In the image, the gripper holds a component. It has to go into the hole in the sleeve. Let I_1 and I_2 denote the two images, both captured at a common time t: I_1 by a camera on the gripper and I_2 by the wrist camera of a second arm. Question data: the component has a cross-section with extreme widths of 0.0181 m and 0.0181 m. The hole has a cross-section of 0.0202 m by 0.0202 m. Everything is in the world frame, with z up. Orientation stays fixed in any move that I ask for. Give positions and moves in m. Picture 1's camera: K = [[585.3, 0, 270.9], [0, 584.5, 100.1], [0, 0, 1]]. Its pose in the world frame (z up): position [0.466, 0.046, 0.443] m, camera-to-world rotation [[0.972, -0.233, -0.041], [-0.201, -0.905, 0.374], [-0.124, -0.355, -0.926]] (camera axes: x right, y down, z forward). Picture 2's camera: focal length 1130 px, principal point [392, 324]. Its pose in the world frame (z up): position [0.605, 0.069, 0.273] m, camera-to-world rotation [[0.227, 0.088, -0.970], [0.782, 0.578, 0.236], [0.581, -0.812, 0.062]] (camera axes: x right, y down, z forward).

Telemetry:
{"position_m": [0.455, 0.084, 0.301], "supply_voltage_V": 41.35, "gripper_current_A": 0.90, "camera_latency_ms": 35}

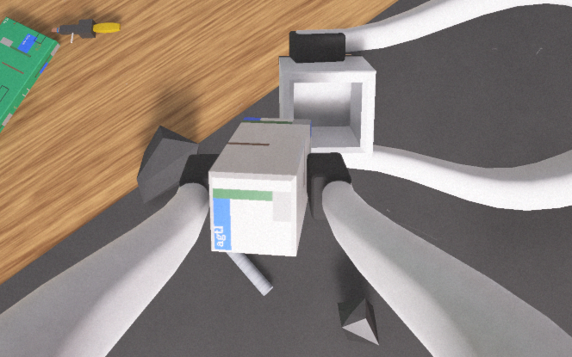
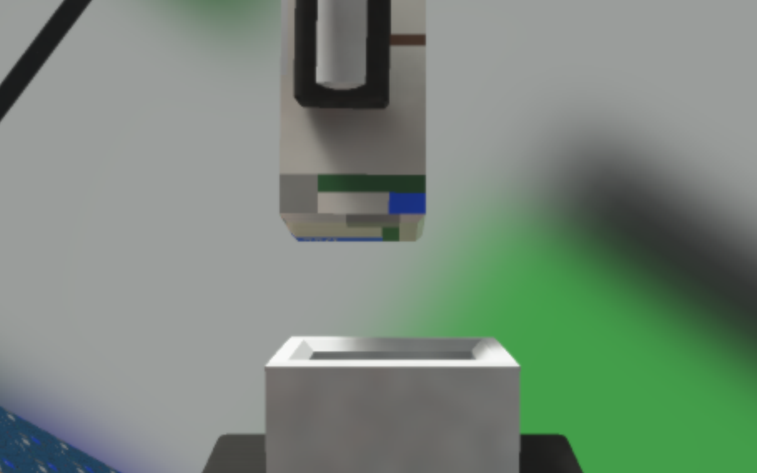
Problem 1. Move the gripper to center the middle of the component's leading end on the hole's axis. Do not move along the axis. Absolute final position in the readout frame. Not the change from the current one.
[0.471, 0.085, 0.302]
